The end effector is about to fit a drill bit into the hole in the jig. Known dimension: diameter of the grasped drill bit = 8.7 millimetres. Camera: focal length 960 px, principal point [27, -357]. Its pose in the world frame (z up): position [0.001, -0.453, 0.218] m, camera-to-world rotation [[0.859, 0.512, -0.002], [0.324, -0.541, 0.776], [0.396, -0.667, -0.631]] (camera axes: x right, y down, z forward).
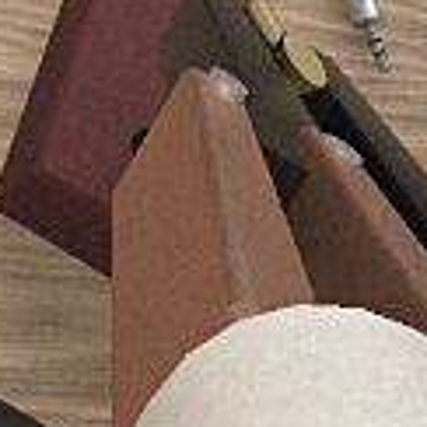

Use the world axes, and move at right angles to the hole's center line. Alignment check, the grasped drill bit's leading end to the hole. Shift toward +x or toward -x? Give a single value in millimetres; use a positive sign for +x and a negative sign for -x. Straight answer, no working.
0.7

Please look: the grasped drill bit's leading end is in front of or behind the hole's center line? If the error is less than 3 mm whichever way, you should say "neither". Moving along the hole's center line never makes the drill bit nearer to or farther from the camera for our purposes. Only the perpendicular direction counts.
Behind

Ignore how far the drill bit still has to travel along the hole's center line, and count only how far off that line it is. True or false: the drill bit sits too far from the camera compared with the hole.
True

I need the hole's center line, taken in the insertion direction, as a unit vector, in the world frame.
[0.00, 0.00, -1.00]

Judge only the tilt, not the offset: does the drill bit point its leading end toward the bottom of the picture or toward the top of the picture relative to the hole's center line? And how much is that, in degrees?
4° up

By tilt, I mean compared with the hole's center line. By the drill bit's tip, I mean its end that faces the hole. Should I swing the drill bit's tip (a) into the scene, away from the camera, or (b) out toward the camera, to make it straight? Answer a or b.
b

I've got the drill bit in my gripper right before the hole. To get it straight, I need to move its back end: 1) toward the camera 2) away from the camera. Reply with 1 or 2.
2

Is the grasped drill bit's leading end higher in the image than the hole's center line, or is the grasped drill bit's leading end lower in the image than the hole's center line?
Higher

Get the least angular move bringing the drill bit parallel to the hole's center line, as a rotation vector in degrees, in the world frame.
[-20, 8, 0]

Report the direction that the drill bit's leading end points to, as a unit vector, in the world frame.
[0.14, 0.34, -0.93]

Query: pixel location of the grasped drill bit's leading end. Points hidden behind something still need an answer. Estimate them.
[175, 108]

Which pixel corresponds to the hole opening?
[150, 151]

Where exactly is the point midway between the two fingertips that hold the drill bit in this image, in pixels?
[244, 54]

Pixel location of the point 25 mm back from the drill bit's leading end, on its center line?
[210, 95]

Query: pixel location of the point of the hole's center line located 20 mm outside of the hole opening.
[197, 118]

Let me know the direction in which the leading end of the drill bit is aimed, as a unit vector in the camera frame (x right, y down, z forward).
[-0.13, 0.51, 0.85]

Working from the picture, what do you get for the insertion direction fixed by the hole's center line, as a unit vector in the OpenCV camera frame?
[-0.40, 0.67, 0.63]

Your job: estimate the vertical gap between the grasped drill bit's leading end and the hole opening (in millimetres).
9.6

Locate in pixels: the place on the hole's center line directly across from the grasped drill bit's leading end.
[172, 135]

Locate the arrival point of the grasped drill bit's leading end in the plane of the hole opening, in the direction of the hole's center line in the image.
[154, 124]
